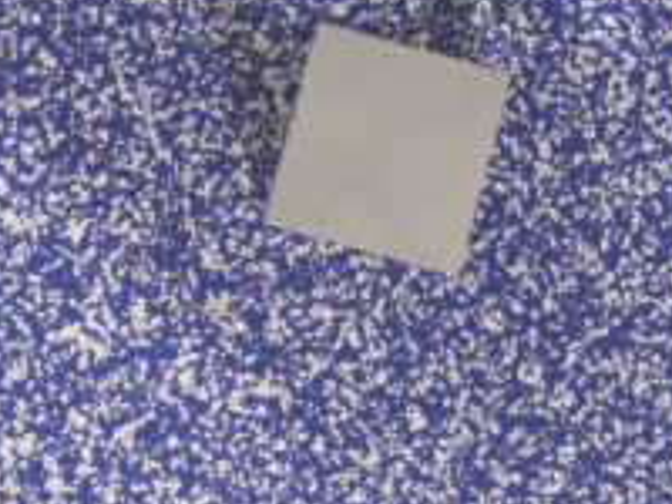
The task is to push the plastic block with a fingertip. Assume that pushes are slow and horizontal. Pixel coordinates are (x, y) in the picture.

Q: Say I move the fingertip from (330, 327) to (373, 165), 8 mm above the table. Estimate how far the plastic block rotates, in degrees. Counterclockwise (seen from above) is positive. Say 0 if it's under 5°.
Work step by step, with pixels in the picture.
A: In the picture, it goes mostly up.
The center of mass is at (381, 151). Projected to the push's height, it's at (376, 154).
The push's line passes through the center of mass.
Pushing up, through the center of mass, slides it with almost no turn.
Answer: 0
